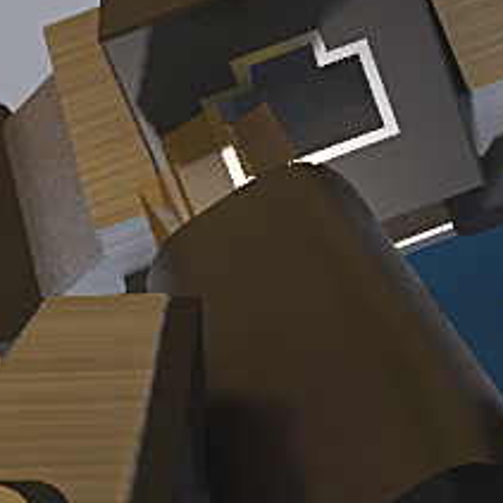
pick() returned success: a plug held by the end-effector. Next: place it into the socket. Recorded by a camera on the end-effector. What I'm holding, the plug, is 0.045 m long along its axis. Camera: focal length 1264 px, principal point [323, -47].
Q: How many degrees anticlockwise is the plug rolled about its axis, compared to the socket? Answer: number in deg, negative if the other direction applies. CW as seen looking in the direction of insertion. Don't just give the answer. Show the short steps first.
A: Across its tip, its midline runs from [158, 216] to [285, 133]
Matched to the socket, that would run from [152, 206] to [290, 143]
So it's rolled about 10° anticlockwise
Answer: 10
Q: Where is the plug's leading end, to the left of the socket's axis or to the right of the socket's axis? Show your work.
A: Tip at [222, 174], socket at [301, 116]
Gap along the axis ≈ 4.2 mm
Pushed straight in, it lands at [219, 149]
Its miss has a component of 86.9 px to the left
Scale that way ≈ 12.47 px/mm
Offset = 86.9 / 12.47 = 7.0 mm
Answer: left
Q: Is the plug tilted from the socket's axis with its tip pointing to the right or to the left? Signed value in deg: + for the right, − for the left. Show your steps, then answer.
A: Tip at [222, 174]
30 mm back along its center line: [335, 404]
If it were straight, that would be at [255, 440]
The difference has a component of 85.8 px to the right
At about 18.17 px/mm, that's 85.8 / 18.17 = 4.7 mm
Its tail end leans asin(4.7 / 30) = 9° that way, so its tip points to the left
Answer: -9
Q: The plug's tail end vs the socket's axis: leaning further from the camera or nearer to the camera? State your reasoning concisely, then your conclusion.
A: If it were straight, the plug would be seen about 29° from end-on
It's seen about 28° from end-on
Its tail end leans 29 - 28 = 1° nearer to the camera, so its tip points further from the camera
Answer: nearer
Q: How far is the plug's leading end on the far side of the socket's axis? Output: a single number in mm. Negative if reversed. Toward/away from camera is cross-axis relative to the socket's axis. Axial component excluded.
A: 1.4
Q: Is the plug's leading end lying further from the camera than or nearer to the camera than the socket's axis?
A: further
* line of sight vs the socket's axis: 27 degrees
